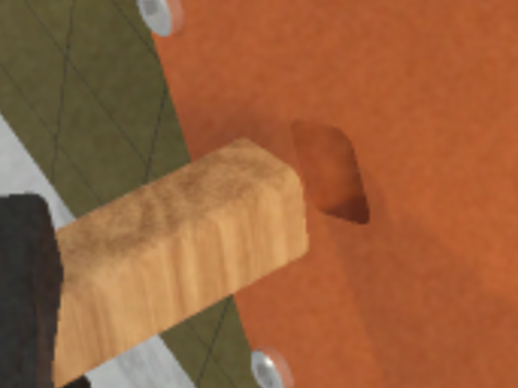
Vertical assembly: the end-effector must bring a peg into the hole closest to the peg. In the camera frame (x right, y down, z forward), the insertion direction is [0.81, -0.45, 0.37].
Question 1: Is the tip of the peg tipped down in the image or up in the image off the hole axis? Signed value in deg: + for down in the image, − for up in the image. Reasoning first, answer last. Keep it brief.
Tip at [272, 196]
20 mm back along its center line: [93, 289]
If it were straight, that would be at [93, 289]
The difference has a component of 0.0 px up in the image
At about 11.31 px/mm, that's 0.0 / 11.31 = 0.0 mm
Its back end leans asin(0.0 / 20) = 0° that way
So: 0
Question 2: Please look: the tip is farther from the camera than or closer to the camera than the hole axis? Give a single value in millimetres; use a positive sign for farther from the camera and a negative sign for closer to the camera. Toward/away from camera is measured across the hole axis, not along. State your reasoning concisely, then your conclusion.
Tip at [272, 196], hole at [329, 171]
Gap along the axis ≈ 7.6 mm
Pushed straight in, it lands at [335, 163]
Its miss has a component of 8.4 px closer to the camera
Scale that way ≈ 5.18 px/mm
Offset = 8.4 / 5.18 = 1.6 mm
So: -1.6
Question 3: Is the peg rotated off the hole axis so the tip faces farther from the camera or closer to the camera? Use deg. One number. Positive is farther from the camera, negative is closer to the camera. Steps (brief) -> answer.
Tip at [272, 196]
20 mm back along its center line: [93, 289]
If it were straight, that would be at [93, 289]
The difference has a component of 0.0 px farther from the camera
At about 3.68 px/mm, that's 0.0 / 3.68 = 0.0 mm
Its back end leans asin(0.0 / 20) = 0° that way
So: 0
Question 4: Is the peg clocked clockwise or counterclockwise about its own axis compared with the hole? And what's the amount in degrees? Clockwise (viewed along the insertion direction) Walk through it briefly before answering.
Across its tip, its midline runs from [267, 151] to [277, 238]
Matched to the hole, that would run from [258, 147] to [286, 243]
So it's rolled about 17° clockwise
So: 17° clockwise
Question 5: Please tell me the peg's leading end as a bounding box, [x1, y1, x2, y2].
[235, 131, 309, 261]
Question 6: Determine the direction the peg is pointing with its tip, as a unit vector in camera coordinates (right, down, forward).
[0.81, -0.45, 0.37]
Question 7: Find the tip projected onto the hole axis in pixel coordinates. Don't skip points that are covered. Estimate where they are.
[267, 204]
